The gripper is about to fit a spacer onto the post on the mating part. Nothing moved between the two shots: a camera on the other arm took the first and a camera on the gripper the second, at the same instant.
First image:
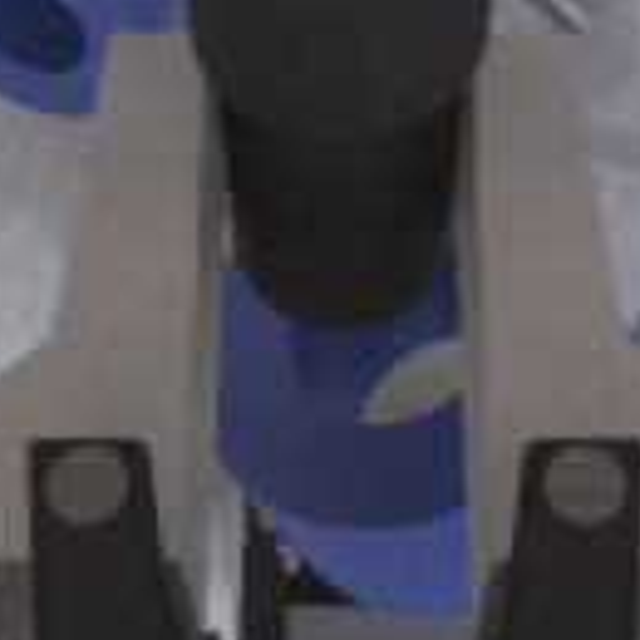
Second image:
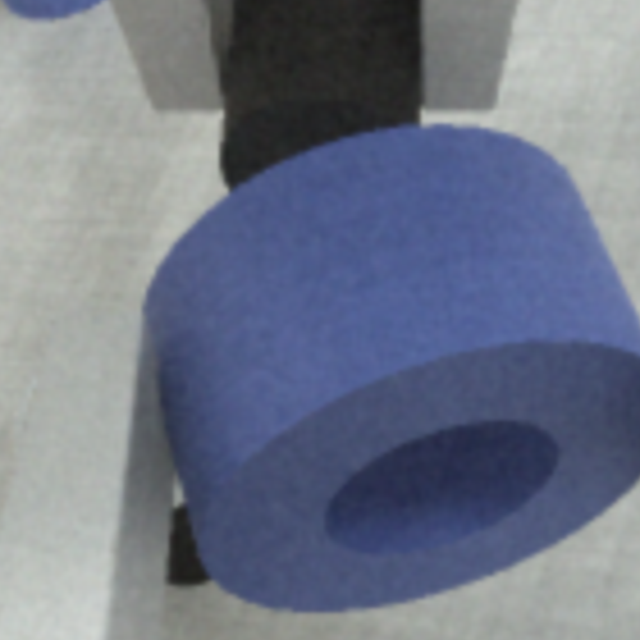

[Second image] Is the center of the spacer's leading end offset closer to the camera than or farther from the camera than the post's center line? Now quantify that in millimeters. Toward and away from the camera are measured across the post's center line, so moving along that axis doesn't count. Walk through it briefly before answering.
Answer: The second image: leading end at x=366, y=285, post at x=320, y=169
The first image: leading end at x=392, y=324, post at x=341, y=237
Let g be the gap along the axis, d the offset away from the second image's camera, and s the offset to the right in the second image
s ≈ 4.3 mm
In the second image it looks 9.3 mm out along the axis: 0.75 g + 0.66 d - 0.01 s = 9.3
In the first image it looks 7.6 mm out along the axis: 0.57 g - 0.82 d - 0.05 s = 7.6
Solving: g = 12.9 mm, d = -0.5 mm
Answer: 0.5 mm closer
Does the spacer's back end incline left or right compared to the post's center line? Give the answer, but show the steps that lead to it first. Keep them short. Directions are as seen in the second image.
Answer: Leading end at x=366, y=285
20 mm back along its center line: x=442, y=489
If it were straight, that would be at x=360, y=497
The difference has a component of 81.1 px right
At about 13.12 px/mm, that's 81.1 / 13.12 = 6.2 mm
Its back end leans asin(6.2 / 20) = 18° that way, so its leading end points left
Answer: right
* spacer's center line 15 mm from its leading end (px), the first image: x=439, y=401
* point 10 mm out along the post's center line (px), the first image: x=342, y=303
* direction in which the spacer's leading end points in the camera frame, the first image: [-0.31, -0.56, -0.77]
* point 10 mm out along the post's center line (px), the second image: x=315, y=260
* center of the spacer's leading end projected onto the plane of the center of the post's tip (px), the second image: x=369, y=166
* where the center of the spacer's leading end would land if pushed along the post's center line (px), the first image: x=395, y=239
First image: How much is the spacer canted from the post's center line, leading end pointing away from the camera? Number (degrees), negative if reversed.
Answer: -2
